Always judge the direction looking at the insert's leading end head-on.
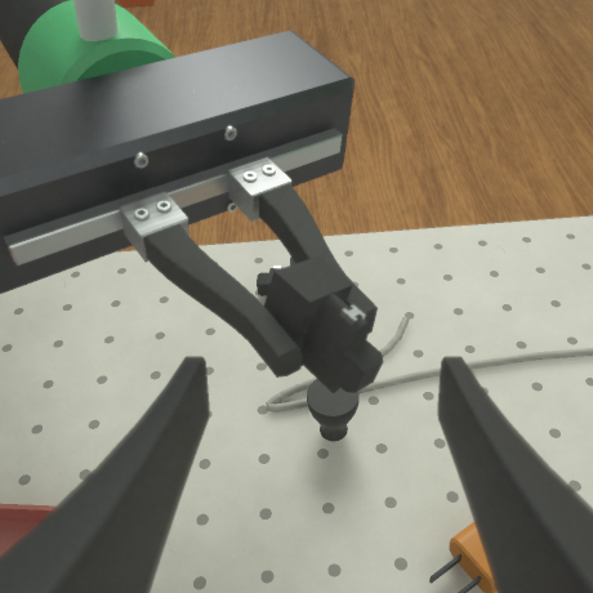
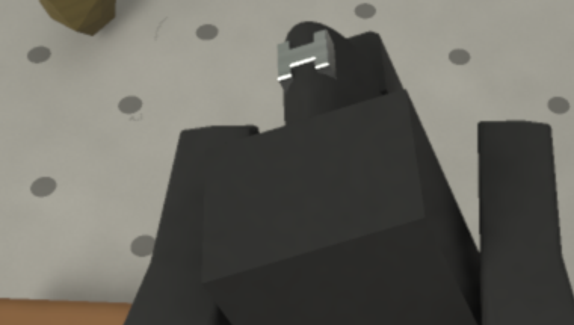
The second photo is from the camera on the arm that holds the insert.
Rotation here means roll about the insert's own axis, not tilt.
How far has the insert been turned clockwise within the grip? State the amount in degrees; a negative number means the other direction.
15
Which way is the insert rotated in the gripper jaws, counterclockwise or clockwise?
Clockwise
